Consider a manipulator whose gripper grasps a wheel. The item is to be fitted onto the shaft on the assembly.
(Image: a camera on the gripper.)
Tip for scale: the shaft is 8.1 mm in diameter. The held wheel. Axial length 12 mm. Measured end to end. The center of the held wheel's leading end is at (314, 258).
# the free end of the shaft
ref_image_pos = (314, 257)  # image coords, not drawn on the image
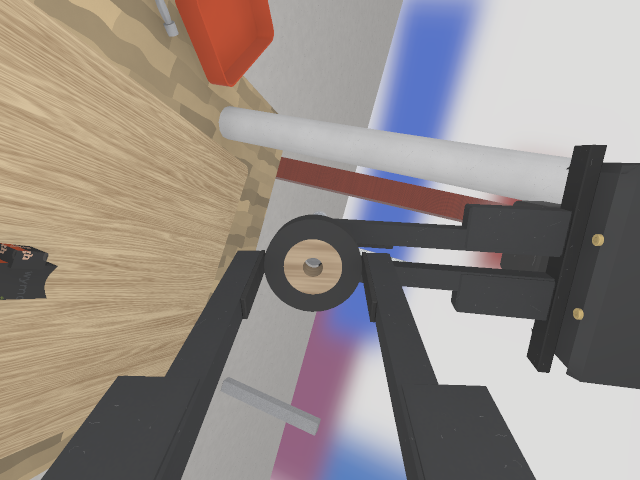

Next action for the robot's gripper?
It's lined up and straight, so push it straight on.

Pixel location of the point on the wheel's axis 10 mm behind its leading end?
(313, 265)

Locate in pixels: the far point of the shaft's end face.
(313, 265)

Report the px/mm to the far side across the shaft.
1.9

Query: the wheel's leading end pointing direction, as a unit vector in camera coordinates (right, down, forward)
[0.02, -0.27, 0.96]

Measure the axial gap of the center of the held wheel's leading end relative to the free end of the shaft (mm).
1.3 mm

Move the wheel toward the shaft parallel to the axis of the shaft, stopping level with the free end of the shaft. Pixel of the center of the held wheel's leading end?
(314, 257)
